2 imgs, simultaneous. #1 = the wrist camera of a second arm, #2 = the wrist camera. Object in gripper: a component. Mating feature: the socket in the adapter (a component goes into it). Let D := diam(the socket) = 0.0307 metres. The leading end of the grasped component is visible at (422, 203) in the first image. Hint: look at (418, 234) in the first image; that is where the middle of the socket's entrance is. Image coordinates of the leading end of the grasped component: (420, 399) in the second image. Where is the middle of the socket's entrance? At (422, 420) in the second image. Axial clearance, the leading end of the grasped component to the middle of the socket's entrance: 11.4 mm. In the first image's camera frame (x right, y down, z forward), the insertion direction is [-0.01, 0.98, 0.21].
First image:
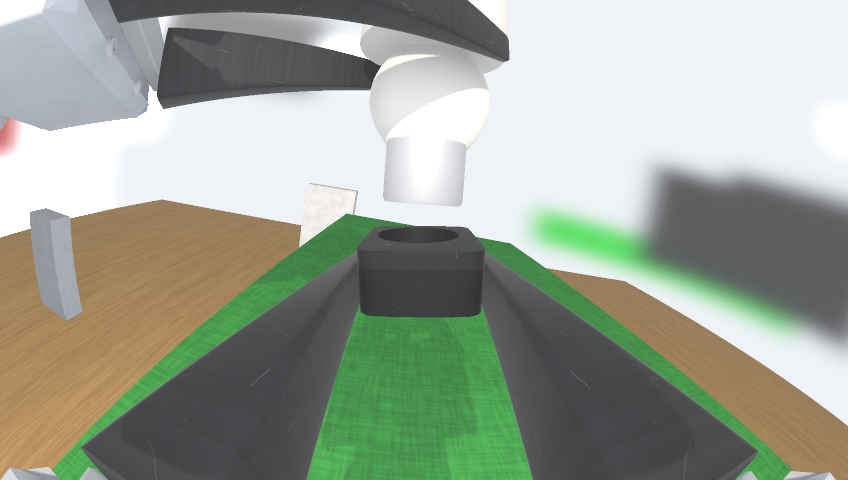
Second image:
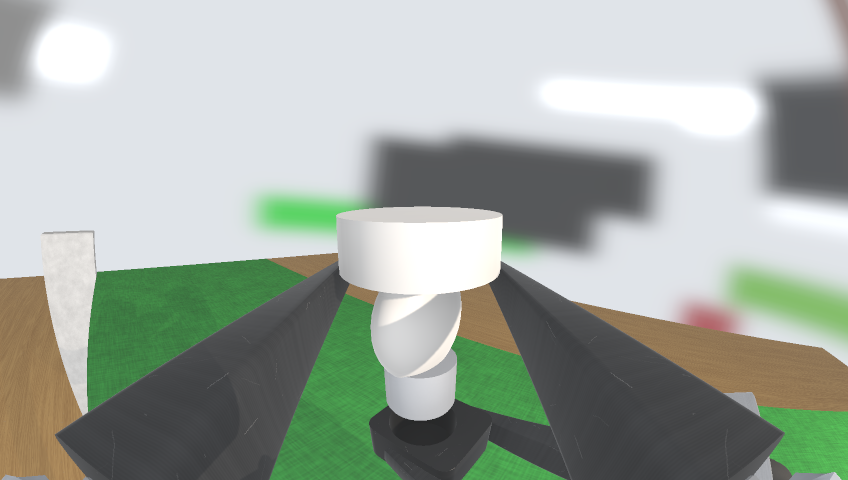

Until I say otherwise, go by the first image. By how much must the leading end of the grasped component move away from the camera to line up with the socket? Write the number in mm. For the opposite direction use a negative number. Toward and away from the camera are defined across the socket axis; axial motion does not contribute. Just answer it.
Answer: -2

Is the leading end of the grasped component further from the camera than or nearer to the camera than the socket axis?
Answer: further

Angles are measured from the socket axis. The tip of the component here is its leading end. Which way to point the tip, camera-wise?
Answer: Away from the camera.

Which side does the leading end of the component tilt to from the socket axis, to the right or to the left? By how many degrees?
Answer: 4° left

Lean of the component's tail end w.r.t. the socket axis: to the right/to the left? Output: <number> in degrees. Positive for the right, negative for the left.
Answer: 4

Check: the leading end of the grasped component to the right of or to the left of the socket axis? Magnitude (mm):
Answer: 1 mm right

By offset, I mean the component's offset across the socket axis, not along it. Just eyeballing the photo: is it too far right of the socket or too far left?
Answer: It's too far right.
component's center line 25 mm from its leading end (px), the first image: (427, 137)
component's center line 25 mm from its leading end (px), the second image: (420, 352)
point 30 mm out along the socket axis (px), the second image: (423, 371)
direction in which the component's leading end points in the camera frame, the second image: [0.00, 0.98, 0.18]
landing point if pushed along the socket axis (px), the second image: (420, 416)
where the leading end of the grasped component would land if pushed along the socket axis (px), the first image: (422, 233)

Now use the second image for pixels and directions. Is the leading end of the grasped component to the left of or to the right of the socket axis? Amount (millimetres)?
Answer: 1 mm left

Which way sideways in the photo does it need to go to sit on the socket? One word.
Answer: right
